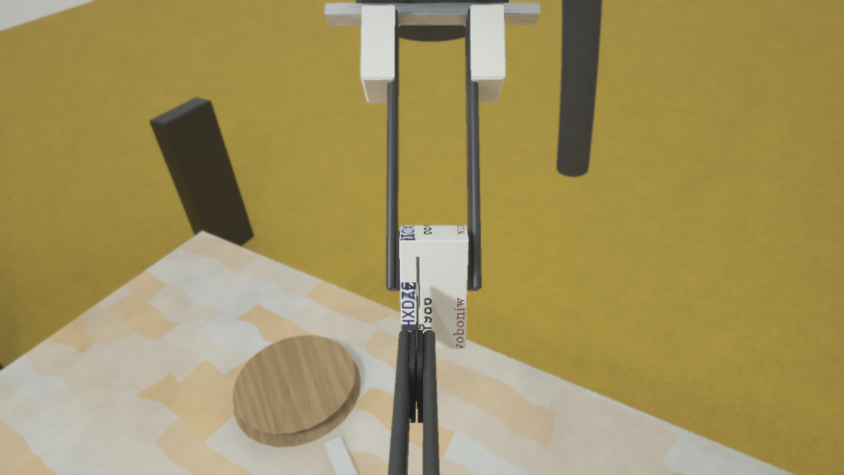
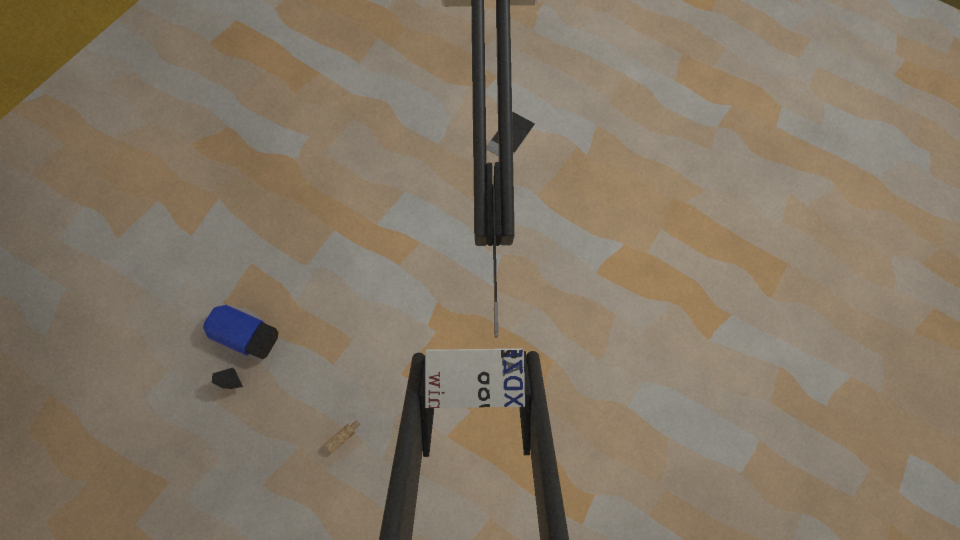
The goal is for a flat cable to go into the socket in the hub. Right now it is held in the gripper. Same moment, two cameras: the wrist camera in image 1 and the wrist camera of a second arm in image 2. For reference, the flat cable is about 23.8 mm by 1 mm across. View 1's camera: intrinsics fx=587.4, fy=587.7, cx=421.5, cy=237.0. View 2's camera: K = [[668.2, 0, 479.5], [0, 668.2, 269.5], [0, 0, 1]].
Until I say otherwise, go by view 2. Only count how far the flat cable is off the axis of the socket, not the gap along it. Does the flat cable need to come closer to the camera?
Yes.
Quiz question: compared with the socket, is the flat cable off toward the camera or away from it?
Away from it
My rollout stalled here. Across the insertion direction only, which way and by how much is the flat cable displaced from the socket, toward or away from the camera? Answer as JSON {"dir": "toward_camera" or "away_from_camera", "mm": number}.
{"dir": "away_from_camera", "mm": 9.2}
